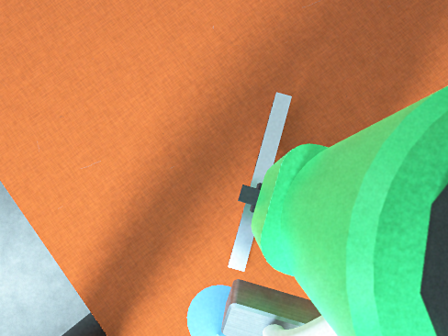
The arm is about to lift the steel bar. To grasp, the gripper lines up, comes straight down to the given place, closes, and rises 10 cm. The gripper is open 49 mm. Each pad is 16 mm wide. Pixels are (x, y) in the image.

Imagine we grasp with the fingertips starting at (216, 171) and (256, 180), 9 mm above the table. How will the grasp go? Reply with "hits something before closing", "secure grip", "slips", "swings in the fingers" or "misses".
hits something before closing
